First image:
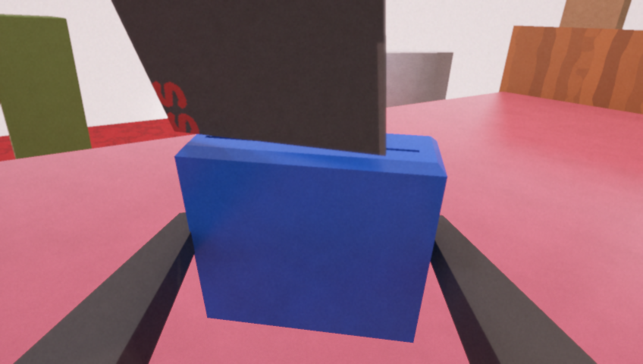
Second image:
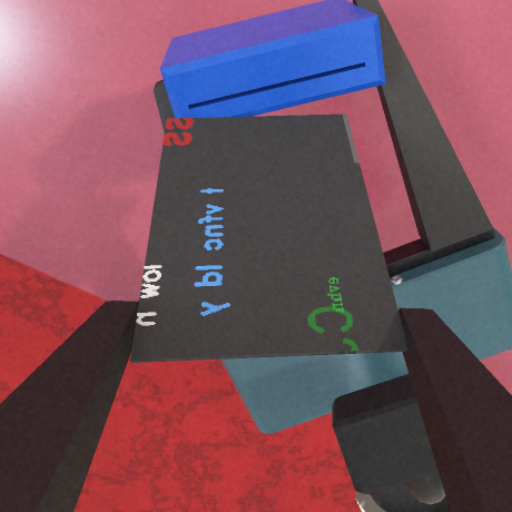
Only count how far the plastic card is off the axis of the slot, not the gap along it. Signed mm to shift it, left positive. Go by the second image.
-6 mm
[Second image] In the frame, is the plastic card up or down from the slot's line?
It's down from the line in the frame.
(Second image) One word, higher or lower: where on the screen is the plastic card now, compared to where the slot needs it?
lower
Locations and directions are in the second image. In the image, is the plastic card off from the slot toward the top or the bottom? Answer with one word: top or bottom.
bottom
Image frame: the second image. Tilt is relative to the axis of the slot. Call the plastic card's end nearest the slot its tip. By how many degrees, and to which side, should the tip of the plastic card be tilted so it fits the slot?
2.3° to the left
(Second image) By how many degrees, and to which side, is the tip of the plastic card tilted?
2.3° to the right
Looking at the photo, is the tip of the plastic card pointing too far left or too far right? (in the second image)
It's pointing too far right.
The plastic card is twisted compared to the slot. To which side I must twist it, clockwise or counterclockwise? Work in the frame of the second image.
Counterclockwise
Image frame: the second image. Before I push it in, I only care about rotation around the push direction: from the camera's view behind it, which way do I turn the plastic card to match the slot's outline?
Counterclockwise
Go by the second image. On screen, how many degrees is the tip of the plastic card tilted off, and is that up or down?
16.0°, up
